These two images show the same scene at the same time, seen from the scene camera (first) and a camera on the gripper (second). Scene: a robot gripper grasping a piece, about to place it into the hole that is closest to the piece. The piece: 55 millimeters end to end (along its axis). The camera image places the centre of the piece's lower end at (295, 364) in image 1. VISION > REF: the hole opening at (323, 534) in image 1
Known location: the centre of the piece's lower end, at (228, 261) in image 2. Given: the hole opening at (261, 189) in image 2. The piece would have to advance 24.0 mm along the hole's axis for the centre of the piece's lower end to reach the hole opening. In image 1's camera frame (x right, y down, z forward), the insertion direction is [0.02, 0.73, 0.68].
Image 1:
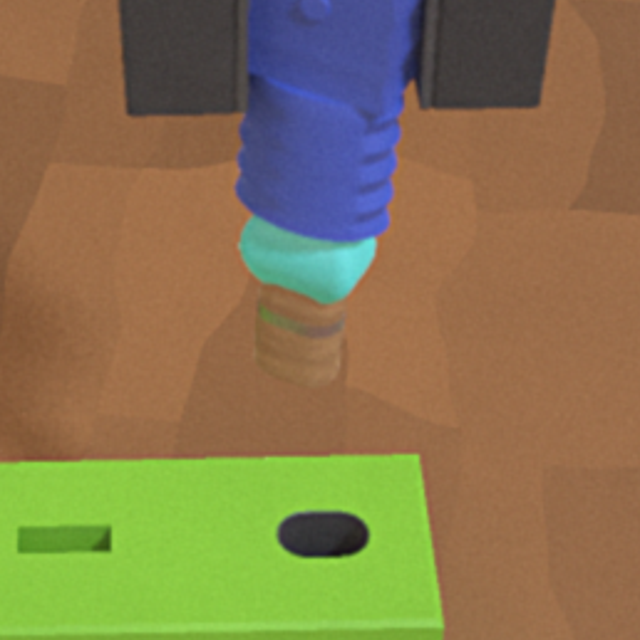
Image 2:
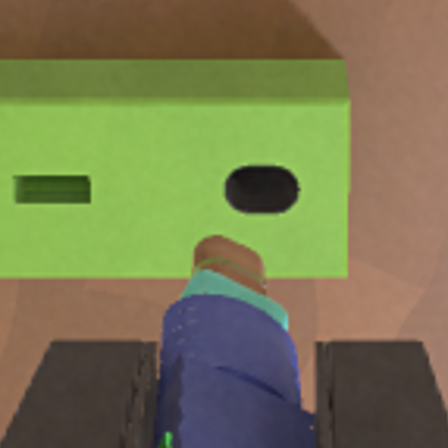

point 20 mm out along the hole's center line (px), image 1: (330, 395)
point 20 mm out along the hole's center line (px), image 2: (259, 250)
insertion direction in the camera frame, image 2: [0.00, -0.37, 0.93]
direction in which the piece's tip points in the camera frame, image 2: [-0.04, -0.38, 0.93]
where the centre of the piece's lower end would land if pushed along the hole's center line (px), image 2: (234, 187)
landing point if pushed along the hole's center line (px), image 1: (288, 532)
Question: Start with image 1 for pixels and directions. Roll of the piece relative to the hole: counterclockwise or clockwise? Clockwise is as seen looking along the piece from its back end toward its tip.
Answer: clockwise
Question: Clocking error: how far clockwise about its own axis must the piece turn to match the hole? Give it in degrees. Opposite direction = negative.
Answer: -29.0
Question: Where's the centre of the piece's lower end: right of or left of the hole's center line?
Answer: left
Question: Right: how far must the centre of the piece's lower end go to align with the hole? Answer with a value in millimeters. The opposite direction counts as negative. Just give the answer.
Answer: 4
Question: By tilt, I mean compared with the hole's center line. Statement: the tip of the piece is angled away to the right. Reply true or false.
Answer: false
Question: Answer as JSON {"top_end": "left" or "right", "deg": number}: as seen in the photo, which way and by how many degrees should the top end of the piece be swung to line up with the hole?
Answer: {"top_end": "left", "deg": 2.4}
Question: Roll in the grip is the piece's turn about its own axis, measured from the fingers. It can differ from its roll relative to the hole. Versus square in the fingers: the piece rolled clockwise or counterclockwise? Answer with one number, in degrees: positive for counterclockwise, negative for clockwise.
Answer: -29.0
